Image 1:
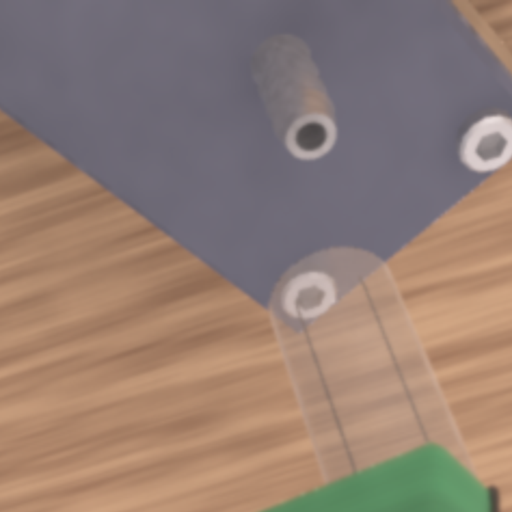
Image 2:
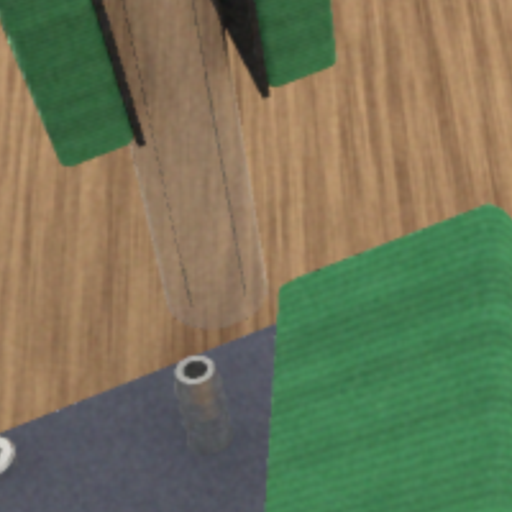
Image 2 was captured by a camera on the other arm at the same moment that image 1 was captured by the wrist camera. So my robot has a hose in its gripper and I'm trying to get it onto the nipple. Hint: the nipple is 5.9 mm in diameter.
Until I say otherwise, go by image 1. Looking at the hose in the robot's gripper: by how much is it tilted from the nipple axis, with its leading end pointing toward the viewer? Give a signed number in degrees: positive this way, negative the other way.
0
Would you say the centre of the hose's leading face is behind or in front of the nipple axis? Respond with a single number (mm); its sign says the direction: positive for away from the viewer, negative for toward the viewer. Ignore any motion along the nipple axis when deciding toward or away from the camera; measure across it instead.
4.9
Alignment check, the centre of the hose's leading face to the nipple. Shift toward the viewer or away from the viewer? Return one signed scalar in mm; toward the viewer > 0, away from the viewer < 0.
4.9
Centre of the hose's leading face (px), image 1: (331, 297)
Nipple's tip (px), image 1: (311, 136)
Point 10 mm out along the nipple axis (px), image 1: (338, 203)
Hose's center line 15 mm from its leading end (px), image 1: (377, 419)
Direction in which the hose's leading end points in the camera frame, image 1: [-0.26, -0.78, 0.58]
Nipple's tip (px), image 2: (194, 369)
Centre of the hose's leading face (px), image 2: (217, 294)
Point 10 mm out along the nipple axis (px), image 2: (181, 309)
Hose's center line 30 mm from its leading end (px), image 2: (171, 66)
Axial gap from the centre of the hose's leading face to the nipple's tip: 15.1 mm
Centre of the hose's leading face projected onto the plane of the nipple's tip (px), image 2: (236, 387)
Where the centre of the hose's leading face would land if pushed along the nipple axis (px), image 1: (291, 193)
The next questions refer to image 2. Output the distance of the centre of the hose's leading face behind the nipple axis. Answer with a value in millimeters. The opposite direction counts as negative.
-4.3
